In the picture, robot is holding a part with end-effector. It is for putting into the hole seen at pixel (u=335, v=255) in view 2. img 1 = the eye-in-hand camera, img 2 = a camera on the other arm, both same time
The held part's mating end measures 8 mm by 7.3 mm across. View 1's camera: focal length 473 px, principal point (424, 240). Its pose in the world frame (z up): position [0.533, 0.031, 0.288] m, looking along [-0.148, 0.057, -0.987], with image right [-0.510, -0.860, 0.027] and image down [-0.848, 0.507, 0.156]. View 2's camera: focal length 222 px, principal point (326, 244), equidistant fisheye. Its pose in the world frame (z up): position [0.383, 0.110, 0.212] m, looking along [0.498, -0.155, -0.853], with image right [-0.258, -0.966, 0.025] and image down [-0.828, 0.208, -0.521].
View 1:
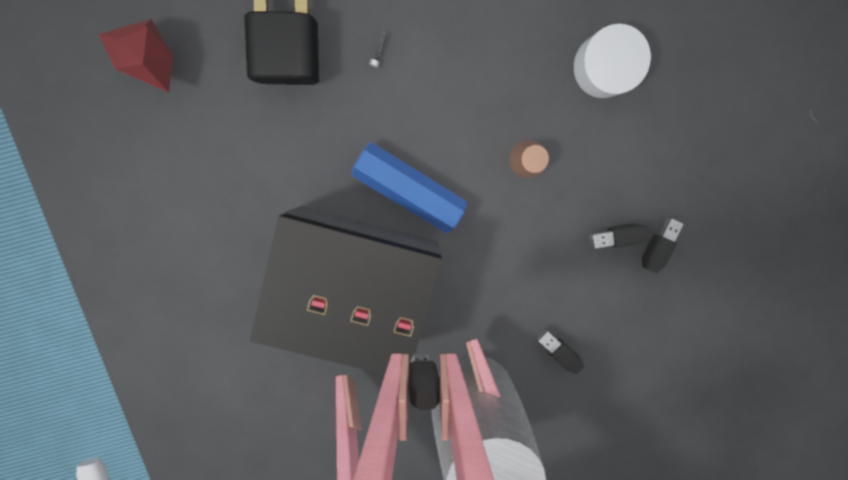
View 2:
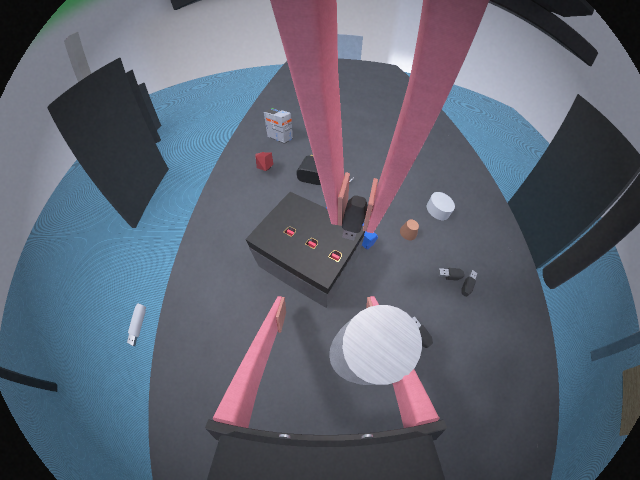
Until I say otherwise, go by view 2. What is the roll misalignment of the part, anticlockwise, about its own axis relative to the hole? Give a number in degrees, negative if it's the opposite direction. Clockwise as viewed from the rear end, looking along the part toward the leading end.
15
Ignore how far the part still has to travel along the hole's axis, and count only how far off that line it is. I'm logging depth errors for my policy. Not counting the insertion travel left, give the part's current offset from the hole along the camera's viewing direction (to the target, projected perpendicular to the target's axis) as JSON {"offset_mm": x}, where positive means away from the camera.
{"offset_mm": -3.6}
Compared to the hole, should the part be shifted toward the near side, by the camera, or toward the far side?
Toward the far side, 3.6 mm.
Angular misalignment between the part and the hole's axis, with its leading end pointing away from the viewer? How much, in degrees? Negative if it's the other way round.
1
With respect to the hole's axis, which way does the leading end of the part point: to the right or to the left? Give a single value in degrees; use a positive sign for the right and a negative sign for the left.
-3
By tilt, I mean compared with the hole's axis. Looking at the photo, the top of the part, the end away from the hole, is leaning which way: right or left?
right
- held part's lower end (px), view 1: (420, 361)
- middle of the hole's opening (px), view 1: (404, 326)
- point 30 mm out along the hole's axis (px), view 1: (403, 349)
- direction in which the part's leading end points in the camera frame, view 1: [-0.08, -0.17, 0.98]
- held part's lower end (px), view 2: (349, 234)
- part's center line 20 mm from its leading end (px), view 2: (354, 216)
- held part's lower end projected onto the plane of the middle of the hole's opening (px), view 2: (343, 260)
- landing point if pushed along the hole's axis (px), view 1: (418, 331)
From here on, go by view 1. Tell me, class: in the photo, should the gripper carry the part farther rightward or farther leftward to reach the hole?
It should carry it farther leftward.
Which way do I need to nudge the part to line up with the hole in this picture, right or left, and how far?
Left, 7.4 mm
